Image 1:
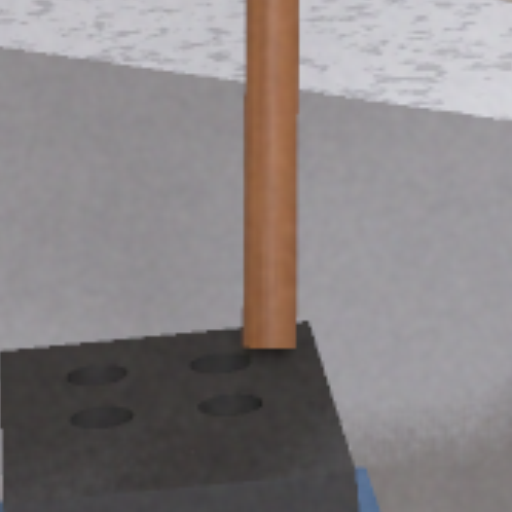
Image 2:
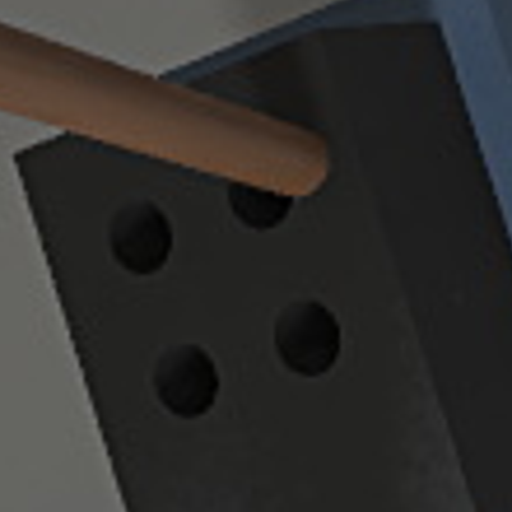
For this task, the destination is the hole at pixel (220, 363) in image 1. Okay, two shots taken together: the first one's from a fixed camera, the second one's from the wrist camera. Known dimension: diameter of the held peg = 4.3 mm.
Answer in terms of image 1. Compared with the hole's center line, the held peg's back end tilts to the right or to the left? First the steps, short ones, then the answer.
Leading end at [269, 346]
20 mm back along its center line: [271, 95]
If it were straight, that would be at [248, 104]
The difference has a component of 24.3 px to the right
At about 12.87 px/mm, that's 24.3 / 12.87 = 1.9 mm
Its back end leans asin(1.9 / 20) = 5° that way, so its leading end points to the left
Answer: Right

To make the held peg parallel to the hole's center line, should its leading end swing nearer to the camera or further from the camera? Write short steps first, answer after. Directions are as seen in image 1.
If it were straight, the held peg would be seen about 71° from end-on
It's seen about 86° from end-on
Its back end leans 86 - 71 = 15° further from the camera, so its leading end points nearer to the camera
Answer: Further
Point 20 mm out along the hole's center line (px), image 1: [198, 121]
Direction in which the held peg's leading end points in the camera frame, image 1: [0.00, 1.00, 0.02]
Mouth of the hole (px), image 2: [259, 191]
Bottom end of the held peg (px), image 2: [299, 163]
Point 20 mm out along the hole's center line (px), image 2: [37, 233]
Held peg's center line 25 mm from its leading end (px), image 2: [29, 75]
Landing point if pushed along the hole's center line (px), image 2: [306, 162]
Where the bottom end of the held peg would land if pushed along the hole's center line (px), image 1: [270, 355]
